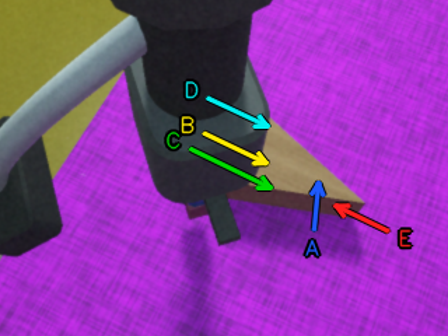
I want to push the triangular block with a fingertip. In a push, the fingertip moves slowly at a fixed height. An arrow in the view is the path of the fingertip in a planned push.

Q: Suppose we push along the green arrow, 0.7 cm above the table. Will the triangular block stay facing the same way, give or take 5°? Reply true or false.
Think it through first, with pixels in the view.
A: The push goes from (191, 149) to (270, 187).
In the view, it goes mostly right.
The center of mass is at (278, 171). Projected to the push's height, it's at (276, 176).
The push's line passes below the center of mass.
Pushing right, below the center of mass, turns it counterclockwise.
Answer: false
